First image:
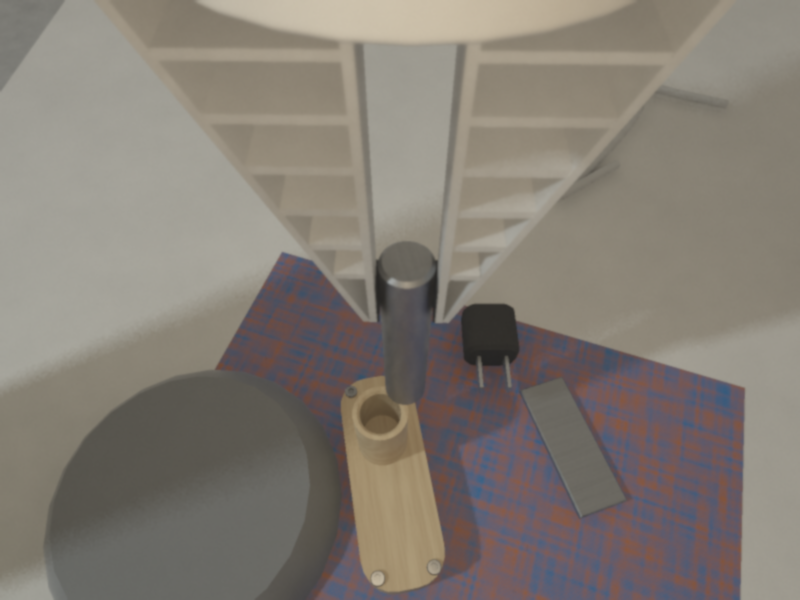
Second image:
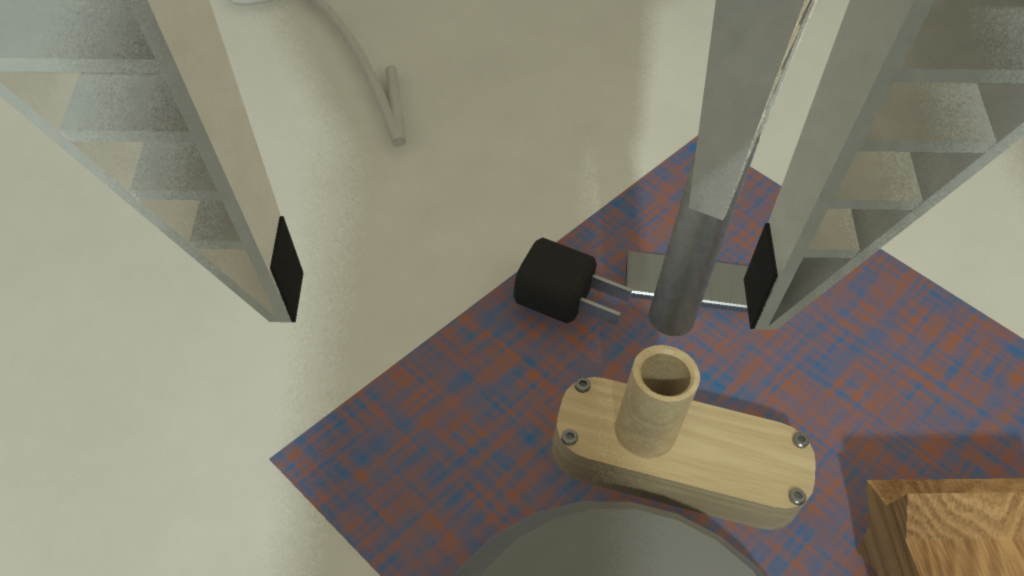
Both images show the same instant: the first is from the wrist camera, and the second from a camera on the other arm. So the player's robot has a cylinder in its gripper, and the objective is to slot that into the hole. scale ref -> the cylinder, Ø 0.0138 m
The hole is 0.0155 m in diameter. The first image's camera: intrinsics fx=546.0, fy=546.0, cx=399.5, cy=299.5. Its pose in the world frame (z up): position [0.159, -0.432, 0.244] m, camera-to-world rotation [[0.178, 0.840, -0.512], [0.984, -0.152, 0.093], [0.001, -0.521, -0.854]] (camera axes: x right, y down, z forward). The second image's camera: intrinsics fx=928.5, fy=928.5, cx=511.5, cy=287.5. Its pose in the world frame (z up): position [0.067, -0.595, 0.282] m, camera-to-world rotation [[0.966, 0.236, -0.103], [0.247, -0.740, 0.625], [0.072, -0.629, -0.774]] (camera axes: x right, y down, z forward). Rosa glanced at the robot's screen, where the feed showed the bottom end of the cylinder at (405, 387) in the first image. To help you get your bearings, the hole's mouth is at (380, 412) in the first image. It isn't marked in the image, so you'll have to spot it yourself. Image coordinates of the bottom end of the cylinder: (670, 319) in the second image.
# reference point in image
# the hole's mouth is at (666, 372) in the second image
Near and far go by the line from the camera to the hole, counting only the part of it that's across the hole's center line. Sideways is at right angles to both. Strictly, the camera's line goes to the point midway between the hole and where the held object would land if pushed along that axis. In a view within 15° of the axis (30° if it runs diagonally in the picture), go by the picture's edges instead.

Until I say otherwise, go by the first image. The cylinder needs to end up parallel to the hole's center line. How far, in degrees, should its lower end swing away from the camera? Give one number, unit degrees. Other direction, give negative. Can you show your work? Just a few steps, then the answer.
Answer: Lower end at (405, 387)
50 mm back along its center line: (406, 315)
If it were straight, that would be at (406, 317)
The difference has a component of 1.7 px further from the camera
At about 3.18 px/mm, that's 1.7 / 3.18 = 0.5 mm
Its top leans asin(0.5 / 50) = 1° that way, so its lower end points nearer to the camera
Answer: +1
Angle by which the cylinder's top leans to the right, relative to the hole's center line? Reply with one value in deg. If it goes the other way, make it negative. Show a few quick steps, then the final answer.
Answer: Lower end at (405, 387)
50 mm back along its center line: (406, 315)
If it were straight, that would be at (406, 317)
The difference has a component of 0.4 px to the left
At about 3.65 px/mm, that's 0.4 / 3.65 = 0.1 mm
Its top leans asin(0.1 / 50) = 0° that way
Answer: 0
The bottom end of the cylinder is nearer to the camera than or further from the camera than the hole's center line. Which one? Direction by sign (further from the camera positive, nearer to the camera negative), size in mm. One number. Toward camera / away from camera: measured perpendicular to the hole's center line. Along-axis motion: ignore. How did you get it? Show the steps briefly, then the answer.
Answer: The first image: lower end at (405, 387), hole at (380, 412)
The second image: lower end at (670, 319), hole at (666, 372)
Let g be the gap along the axis, d the offset away from the first image's camera, and s the offset to the right in the first image
s ≈ 9.2 mm
In the first image it looks 7.8 mm out along the axis: 0.34 g + 0.94 d - 0.06 s = 7.8
In the second image it looks 15.4 mm out along the axis: 0.59 g + 0.01 d + 0.8 s = 15.4
Solving: g = 13.6 mm, d = 4.0 mm
Answer: +4.0
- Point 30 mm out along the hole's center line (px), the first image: (377, 380)
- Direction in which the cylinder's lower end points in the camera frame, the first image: [0.00, 0.53, 0.85]
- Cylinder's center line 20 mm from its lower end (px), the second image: (684, 277)
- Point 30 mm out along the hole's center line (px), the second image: (687, 312)
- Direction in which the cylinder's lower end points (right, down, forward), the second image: [-0.06, 0.63, 0.77]
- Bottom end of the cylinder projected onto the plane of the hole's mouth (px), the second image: (662, 345)
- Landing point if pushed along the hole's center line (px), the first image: (404, 401)
